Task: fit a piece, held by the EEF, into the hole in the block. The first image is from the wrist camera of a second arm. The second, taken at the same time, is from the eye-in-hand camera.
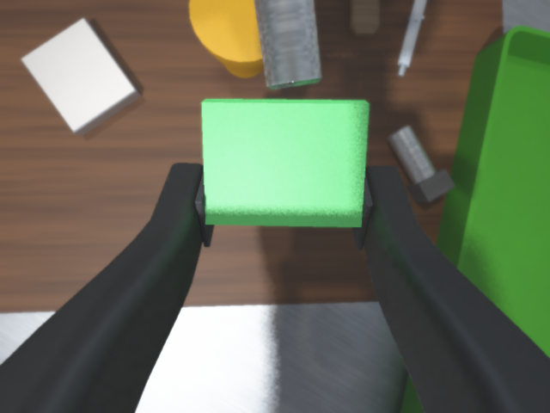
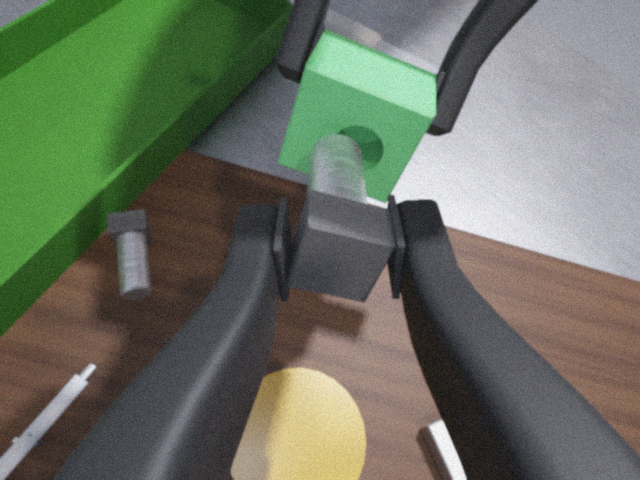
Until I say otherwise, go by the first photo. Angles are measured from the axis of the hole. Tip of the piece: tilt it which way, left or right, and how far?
9° to the left

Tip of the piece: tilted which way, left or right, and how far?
9° to the right

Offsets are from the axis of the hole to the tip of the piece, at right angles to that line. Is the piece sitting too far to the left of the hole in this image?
No

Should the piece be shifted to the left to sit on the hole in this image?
Yes

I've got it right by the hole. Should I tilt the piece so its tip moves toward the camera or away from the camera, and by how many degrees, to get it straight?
Tip toward the camera, 5°

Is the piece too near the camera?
No

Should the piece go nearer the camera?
Yes
